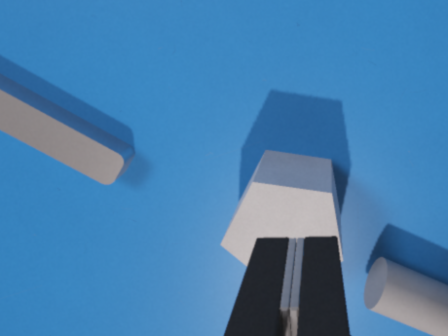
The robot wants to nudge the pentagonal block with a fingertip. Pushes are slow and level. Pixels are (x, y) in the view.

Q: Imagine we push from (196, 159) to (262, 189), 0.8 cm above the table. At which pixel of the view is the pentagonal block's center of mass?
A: (288, 213)

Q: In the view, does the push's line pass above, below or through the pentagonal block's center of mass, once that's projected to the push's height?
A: Through it

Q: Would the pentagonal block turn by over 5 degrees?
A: No
